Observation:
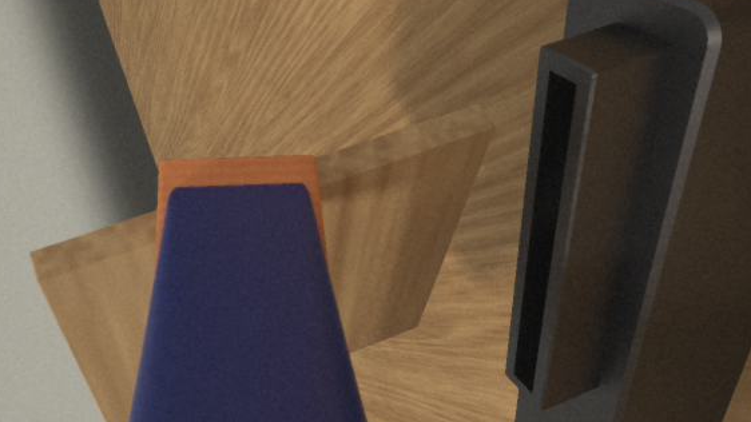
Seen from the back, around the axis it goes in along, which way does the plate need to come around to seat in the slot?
Counterclockwise
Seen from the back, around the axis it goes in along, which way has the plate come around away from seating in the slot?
Clockwise
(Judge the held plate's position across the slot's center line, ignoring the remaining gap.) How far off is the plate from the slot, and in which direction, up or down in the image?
8.5 mm up
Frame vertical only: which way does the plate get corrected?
Toward the bottom
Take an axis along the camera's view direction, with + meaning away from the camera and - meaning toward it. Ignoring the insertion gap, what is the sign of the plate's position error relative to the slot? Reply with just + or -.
+
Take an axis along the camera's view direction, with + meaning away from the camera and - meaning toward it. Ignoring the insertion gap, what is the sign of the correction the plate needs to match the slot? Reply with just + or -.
-
